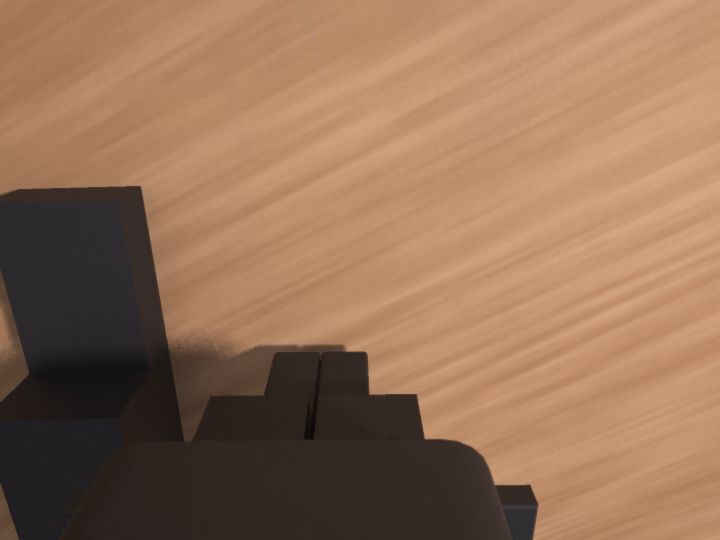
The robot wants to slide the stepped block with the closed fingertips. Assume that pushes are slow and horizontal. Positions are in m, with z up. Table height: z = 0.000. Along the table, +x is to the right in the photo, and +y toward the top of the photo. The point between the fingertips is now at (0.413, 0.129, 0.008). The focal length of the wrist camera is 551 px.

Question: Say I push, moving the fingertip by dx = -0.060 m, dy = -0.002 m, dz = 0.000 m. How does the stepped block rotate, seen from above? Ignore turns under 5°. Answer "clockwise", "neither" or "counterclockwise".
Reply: neither

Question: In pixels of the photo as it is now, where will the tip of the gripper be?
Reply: (113, 370)

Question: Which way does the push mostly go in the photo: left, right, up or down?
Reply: left

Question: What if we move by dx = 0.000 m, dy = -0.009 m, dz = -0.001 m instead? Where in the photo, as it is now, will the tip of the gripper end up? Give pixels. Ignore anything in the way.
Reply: (322, 387)

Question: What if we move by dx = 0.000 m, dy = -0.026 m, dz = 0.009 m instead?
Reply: (321, 458)

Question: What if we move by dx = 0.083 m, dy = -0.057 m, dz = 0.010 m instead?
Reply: (590, 539)

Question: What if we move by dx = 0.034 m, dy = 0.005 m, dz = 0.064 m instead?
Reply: (490, 526)

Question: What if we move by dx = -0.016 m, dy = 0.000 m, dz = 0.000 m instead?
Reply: (264, 365)

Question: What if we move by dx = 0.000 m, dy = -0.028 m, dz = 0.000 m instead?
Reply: (323, 443)

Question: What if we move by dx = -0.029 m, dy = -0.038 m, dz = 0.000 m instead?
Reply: (231, 469)

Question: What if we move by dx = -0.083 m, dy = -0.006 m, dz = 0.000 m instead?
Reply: (37, 382)
